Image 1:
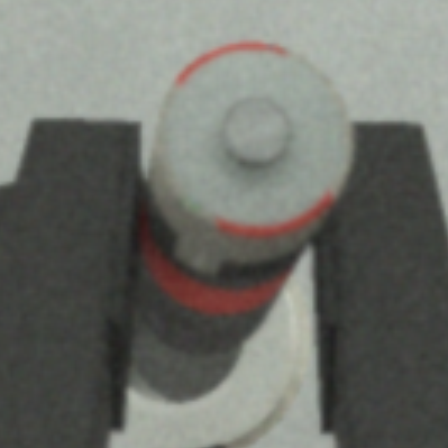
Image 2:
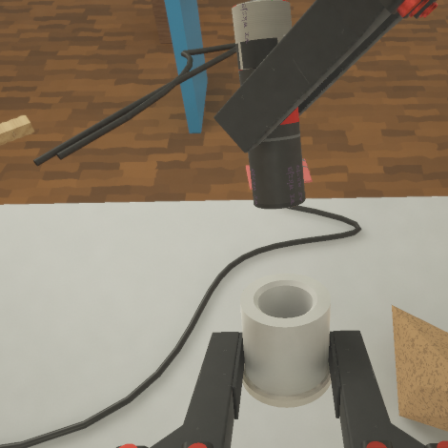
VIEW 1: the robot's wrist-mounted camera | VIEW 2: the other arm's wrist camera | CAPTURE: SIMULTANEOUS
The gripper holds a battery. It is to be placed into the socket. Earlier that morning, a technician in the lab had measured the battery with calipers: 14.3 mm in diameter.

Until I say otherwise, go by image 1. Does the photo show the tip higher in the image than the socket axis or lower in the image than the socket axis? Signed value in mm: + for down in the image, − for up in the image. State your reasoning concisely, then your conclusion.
Tip at (203, 280), socket at (173, 326)
Gap along the axis ≈ 27.4 mm
Pushed straight in, it lands at (224, 297)
Its miss has a component of 28.8 px up in the image
Scale that way ≈ 9.3 px/mm
Offset = 28.8 / 9.3 = 3.1 mm
So: -3.1
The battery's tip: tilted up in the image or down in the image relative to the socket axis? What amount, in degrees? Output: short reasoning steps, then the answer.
Tip at (203, 280)
50 mm back along its center line: (255, 135)
If it were straight, that would be at (141, 227)
The difference has a component of 93.5 px up in the image
At about 14.41 px/mm, that's 93.5 / 14.41 = 6.5 mm
Its rear end leans asin(6.5 / 50) = 7° that way, so its tip points down in the image
So: down, 7°
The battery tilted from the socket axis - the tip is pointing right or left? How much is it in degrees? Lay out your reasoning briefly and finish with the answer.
Tip at (203, 280)
50 mm back along its center line: (255, 135)
If it were straight, that would be at (141, 227)
The difference has a component of 111.3 px right
At about 14.02 px/mm, that's 111.3 / 14.02 = 7.9 mm
Its rear end leans asin(7.9 / 50) = 9° that way, so its tip points left
So: left, 9°
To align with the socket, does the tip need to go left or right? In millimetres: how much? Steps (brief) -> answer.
Tip at (203, 280), socket at (173, 326)
Gap along the axis ≈ 27.4 mm
Pushed straight in, it lands at (224, 297)
Its miss has a component of 50.6 px right
Scale that way ≈ 8.81 px/mm
Offset = 50.6 / 8.81 = 5.7 mm
So: left, 5.7 mm
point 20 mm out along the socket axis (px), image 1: (153, 317)
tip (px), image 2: (279, 203)
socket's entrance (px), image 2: (285, 297)
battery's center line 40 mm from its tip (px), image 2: (264, 48)
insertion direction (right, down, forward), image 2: [0.02, 0.88, 0.48]
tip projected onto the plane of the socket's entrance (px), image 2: (281, 285)
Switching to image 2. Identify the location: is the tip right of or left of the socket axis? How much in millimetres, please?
left, 1.1 mm
